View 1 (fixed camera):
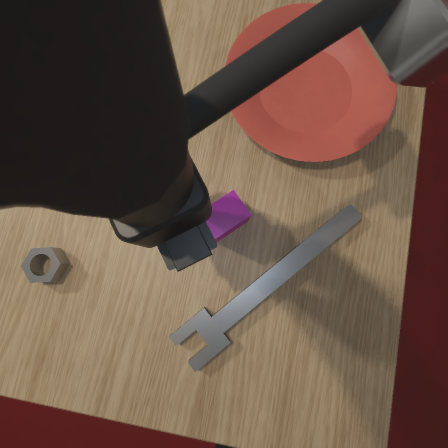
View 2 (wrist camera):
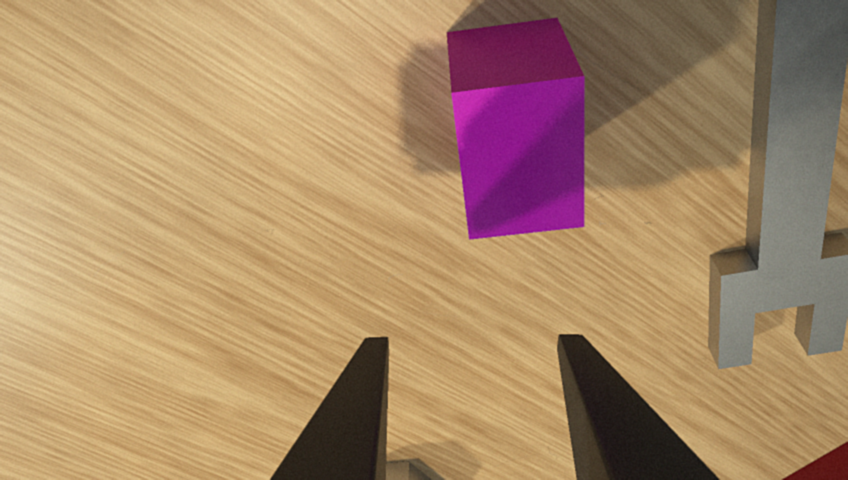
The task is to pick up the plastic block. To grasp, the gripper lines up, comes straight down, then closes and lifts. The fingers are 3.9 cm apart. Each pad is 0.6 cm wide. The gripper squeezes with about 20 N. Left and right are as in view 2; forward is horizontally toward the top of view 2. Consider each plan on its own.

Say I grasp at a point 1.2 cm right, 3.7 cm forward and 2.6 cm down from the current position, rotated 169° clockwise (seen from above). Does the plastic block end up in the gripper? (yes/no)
yes

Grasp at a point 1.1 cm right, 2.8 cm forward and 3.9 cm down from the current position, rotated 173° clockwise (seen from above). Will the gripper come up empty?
No

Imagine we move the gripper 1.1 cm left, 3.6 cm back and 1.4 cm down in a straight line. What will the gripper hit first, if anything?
Nothing

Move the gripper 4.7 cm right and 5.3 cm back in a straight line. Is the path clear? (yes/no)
yes

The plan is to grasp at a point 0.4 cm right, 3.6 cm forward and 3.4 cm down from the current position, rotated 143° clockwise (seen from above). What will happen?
A finger hits the plastic block on the way in.

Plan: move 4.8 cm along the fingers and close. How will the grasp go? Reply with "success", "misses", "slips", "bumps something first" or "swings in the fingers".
misses
